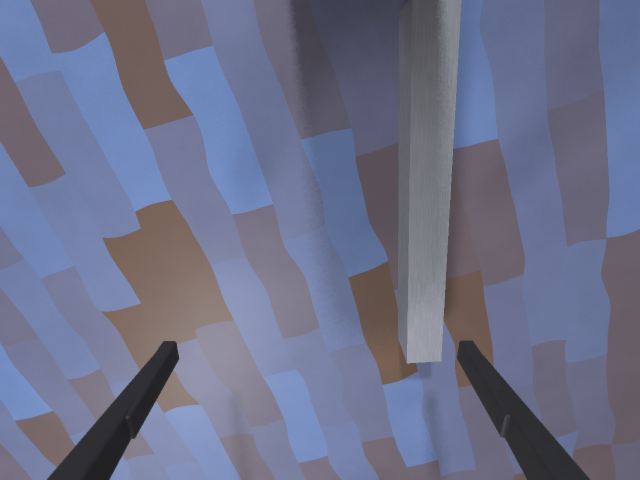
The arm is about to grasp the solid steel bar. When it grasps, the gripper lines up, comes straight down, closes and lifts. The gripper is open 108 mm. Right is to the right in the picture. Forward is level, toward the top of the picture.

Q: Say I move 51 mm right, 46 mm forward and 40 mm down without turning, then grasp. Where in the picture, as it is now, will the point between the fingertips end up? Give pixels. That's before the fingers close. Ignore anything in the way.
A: [431, 206]

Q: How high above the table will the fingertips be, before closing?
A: 18 mm

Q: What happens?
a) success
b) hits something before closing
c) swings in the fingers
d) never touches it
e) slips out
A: a
